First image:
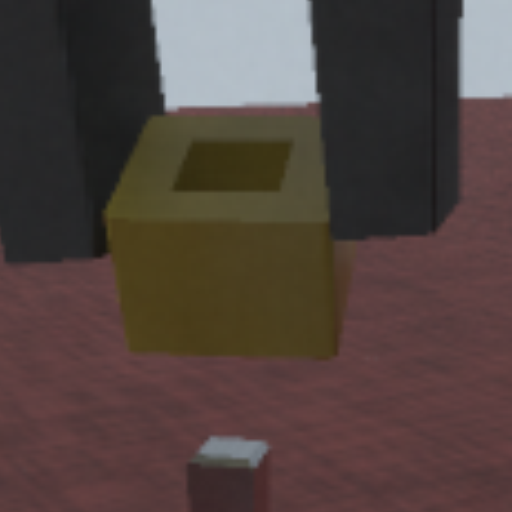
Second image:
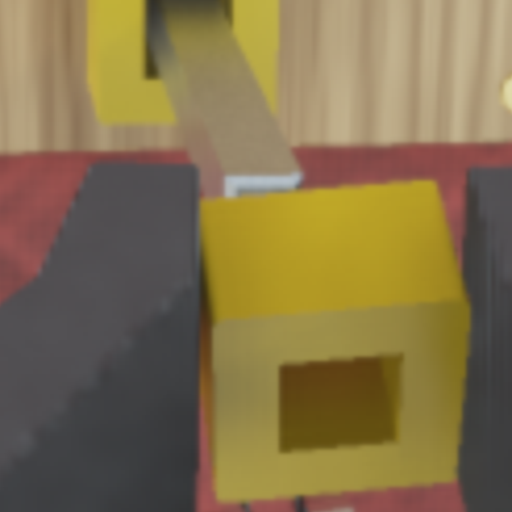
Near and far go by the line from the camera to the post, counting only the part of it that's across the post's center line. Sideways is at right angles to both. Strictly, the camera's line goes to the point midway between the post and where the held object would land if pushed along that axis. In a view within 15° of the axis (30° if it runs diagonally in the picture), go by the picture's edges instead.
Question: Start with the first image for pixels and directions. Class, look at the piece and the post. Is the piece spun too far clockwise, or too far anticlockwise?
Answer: anticlockwise
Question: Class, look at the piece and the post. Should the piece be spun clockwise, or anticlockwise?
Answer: clockwise
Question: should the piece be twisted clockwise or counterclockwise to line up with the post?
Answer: clockwise
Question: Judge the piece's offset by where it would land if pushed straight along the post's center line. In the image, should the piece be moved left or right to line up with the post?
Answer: Left
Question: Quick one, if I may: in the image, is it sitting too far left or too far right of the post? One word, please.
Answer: right
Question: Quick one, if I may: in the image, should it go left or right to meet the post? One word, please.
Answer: left
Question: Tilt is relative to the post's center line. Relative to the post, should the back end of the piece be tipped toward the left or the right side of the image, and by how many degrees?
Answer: Toward the right side, 5 degrees
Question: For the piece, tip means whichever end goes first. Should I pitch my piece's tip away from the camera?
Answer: No.
